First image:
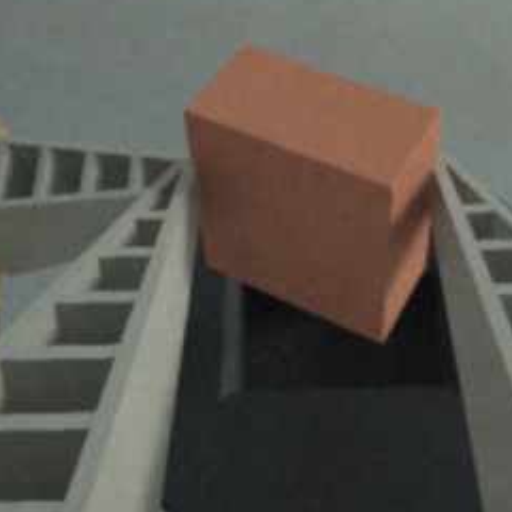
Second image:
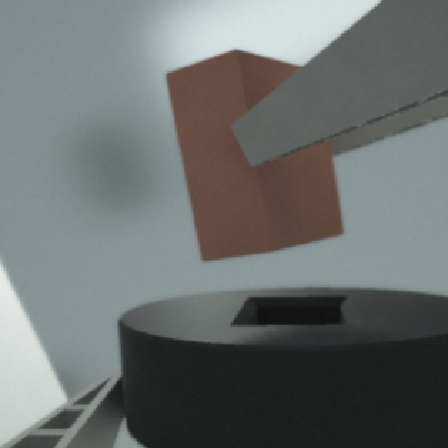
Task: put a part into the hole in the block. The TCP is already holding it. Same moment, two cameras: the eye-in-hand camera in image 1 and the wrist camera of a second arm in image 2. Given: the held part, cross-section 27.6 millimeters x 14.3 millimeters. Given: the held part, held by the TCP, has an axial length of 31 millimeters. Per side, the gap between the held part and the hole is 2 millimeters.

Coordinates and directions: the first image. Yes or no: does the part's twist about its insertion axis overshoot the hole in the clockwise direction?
Yes
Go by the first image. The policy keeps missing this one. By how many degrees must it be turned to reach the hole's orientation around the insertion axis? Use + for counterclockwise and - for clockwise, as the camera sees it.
28.9°
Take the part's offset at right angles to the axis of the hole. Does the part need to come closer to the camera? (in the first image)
Yes.
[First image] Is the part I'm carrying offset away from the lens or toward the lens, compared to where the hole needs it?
It's offset away from the lens.
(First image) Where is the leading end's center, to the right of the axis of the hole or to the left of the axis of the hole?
Left
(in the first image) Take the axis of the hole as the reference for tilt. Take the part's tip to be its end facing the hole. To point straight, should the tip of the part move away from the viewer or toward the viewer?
away
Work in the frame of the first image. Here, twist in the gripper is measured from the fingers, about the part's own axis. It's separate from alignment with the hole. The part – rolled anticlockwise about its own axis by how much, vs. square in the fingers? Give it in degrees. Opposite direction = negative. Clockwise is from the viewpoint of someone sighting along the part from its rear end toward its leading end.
-28.9
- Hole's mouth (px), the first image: (341, 324)
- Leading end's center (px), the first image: (315, 266)
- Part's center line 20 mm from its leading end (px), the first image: (313, 171)
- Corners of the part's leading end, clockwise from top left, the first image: (257, 199), (425, 266), (382, 344), (207, 266)
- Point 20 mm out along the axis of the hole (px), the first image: (341, 260)
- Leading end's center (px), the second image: (278, 247)
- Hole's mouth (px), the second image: (297, 308)
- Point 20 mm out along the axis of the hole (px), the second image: (296, 203)
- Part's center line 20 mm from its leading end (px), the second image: (259, 135)
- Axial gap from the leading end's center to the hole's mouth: 12.1 mm
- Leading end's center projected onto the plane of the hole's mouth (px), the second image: (279, 311)
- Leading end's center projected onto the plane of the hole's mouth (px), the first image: (317, 304)
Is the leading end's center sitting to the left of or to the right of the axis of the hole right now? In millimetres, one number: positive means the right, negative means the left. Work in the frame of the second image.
-3.5
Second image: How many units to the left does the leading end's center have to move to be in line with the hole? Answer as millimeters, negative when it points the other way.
-3.5
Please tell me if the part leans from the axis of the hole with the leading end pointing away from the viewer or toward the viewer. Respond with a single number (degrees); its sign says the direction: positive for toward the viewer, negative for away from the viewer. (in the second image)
0.9
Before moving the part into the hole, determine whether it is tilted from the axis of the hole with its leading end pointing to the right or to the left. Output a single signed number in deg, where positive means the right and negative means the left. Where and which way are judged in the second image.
8.7
